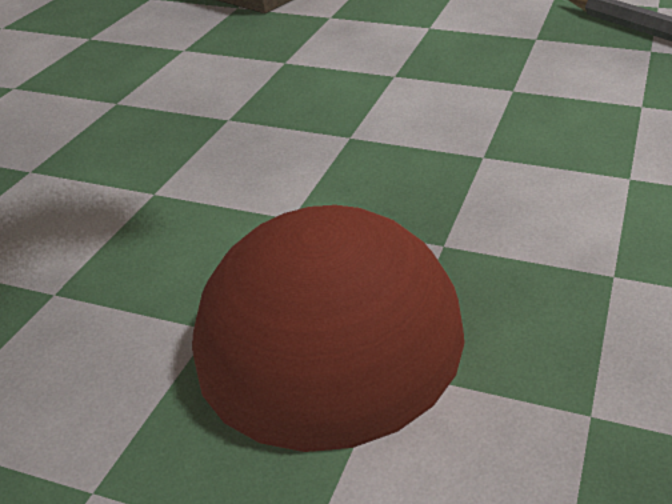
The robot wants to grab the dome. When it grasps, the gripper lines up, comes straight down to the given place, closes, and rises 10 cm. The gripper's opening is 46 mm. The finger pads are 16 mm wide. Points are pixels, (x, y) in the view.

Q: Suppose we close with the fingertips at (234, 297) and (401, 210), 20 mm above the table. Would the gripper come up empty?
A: Yes.
